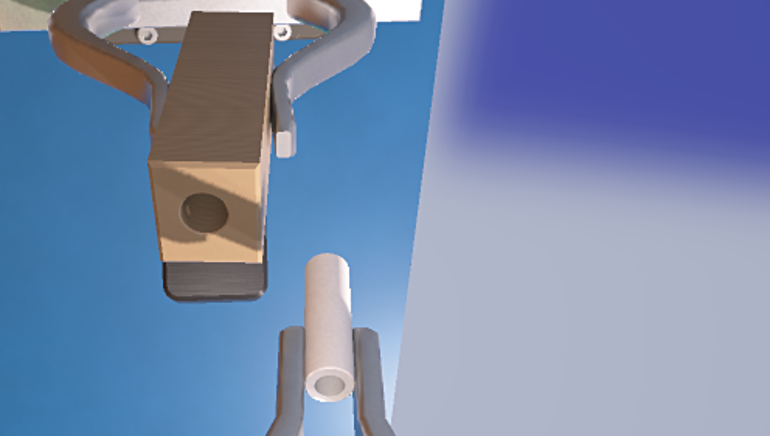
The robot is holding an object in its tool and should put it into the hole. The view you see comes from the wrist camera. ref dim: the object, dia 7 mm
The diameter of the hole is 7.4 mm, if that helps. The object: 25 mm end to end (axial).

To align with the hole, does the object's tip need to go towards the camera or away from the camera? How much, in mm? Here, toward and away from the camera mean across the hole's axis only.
Towards, 6.9 mm

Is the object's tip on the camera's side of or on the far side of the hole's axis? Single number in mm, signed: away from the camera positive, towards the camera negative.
6.9

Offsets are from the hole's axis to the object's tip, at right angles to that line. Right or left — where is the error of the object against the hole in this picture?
Right

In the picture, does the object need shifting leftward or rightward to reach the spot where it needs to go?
It needs shifting leftward.
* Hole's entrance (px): (204, 214)
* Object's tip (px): (326, 270)
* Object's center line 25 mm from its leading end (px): (329, 383)
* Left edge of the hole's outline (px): (180, 212)
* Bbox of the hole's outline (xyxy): [180, 194, 227, 233]
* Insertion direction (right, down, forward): [0.01, -0.68, 0.74]
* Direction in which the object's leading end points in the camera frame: [0.00, -0.68, 0.74]
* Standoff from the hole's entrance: 3.0 mm
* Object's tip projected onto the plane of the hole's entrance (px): (326, 259)
